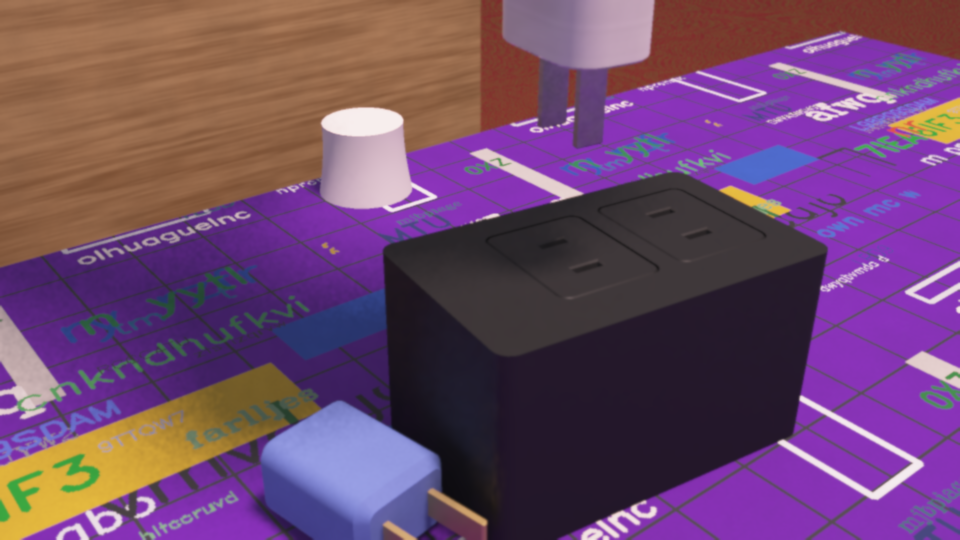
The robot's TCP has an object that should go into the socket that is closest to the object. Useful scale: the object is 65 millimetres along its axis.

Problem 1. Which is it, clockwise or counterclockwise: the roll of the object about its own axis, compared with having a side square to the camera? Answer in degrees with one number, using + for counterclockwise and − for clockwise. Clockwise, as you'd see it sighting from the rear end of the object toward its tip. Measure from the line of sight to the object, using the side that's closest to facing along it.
36

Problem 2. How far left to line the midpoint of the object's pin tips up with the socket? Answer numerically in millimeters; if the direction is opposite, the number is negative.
-1.4

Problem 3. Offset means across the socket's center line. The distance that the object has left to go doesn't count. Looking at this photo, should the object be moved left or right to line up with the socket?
It should be moved right.

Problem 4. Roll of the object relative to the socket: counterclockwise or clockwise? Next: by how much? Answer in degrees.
1 degree clockwise

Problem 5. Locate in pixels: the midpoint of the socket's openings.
(570, 254)

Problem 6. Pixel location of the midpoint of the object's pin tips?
(569, 135)

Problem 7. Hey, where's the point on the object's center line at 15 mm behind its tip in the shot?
(572, 63)

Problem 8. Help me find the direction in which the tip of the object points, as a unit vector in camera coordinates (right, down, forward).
[-0.01, 0.87, 0.49]

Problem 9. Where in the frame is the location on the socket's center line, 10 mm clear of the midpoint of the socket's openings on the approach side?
(572, 211)

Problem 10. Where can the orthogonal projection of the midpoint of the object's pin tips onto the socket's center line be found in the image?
(576, 136)

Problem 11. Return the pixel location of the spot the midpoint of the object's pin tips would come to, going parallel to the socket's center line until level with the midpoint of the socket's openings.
(563, 253)

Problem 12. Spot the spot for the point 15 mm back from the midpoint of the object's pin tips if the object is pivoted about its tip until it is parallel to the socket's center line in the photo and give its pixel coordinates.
(572, 63)
